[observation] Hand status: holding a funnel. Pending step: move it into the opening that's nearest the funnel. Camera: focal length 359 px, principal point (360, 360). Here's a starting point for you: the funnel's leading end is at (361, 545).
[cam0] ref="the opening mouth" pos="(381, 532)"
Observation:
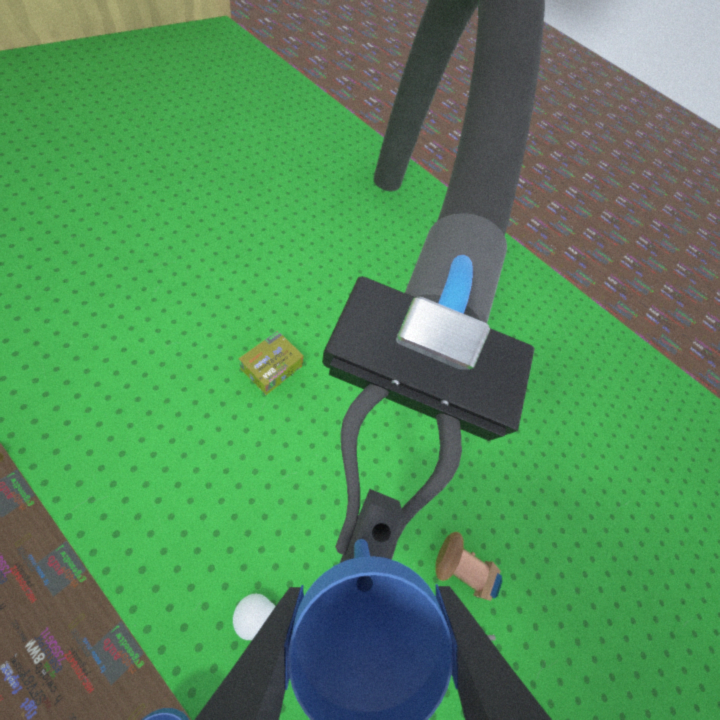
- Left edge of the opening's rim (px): (372, 533)
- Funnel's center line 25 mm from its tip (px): (363, 572)
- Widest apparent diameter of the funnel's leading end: 14 px
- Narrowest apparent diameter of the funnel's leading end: 13 px
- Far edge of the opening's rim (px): (382, 542)
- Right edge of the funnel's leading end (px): (367, 545)
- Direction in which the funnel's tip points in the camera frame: [-0.04, 0.06, 1.00]
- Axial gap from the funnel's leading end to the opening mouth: 3.8 mm
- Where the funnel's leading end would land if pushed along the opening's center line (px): (361, 542)
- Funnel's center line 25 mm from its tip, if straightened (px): (361, 574)
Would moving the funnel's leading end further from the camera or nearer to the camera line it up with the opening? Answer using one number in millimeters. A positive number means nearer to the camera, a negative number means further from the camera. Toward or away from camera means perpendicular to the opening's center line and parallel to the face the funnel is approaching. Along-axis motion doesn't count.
4.1
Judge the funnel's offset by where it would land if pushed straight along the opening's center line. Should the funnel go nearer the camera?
Yes
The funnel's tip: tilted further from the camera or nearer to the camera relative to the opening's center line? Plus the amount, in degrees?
1.6 deg further
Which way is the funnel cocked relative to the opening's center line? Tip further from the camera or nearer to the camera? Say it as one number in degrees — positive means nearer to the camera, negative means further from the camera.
-1.6
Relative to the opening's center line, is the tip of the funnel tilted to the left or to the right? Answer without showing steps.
Left
